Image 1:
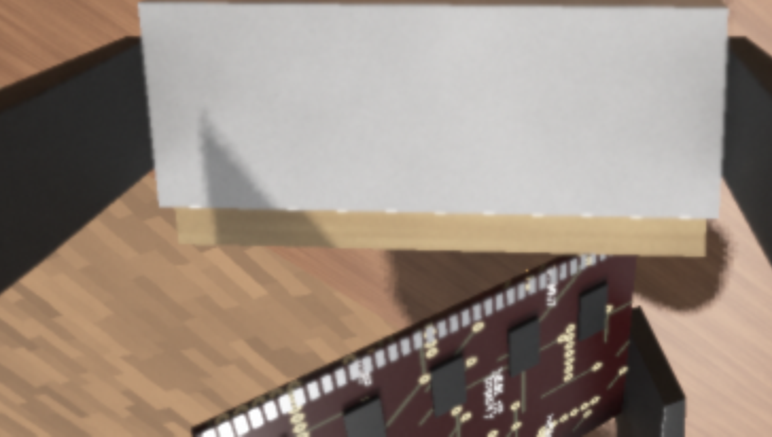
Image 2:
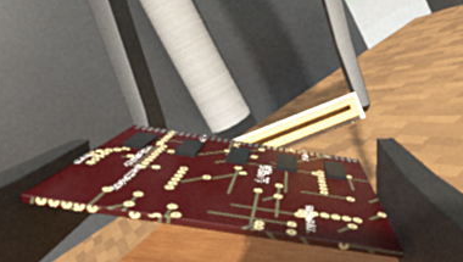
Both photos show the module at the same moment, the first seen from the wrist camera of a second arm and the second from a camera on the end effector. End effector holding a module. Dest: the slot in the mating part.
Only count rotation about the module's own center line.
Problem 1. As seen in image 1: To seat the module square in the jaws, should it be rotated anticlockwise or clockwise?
clockwise
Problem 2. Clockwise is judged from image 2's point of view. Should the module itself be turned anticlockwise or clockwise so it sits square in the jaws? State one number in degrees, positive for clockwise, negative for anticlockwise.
-9
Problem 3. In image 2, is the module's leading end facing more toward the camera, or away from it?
away
